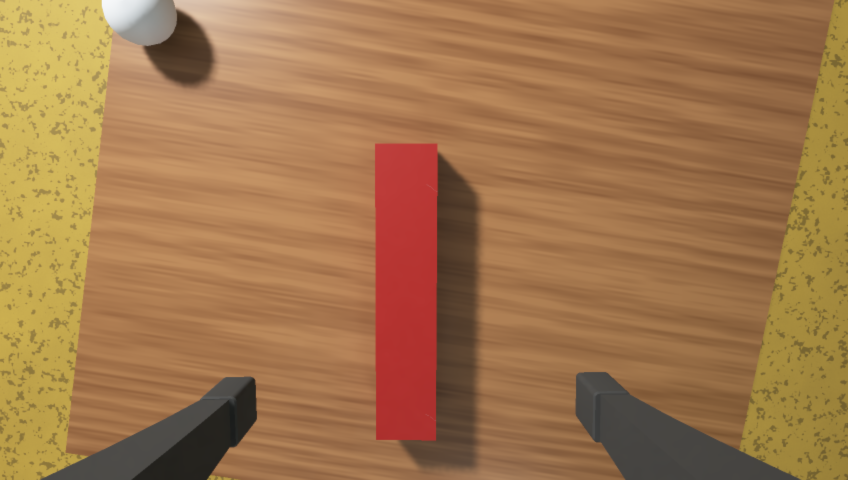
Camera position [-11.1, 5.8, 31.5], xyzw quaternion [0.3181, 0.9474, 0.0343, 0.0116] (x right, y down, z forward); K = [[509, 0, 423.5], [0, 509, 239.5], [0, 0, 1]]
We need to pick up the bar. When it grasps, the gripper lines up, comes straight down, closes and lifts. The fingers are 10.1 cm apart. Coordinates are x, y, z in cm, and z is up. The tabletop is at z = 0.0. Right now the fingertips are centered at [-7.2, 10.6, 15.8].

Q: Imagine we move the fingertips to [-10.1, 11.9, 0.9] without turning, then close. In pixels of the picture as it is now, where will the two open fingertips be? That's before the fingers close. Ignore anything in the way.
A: [387, 293] and [553, 290]

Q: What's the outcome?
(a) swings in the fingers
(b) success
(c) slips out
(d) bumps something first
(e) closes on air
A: d

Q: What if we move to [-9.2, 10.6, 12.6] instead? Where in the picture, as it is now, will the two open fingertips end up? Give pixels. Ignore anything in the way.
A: [325, 335] and [592, 332]

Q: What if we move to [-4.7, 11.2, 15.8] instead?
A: [207, 458] and [523, 454]
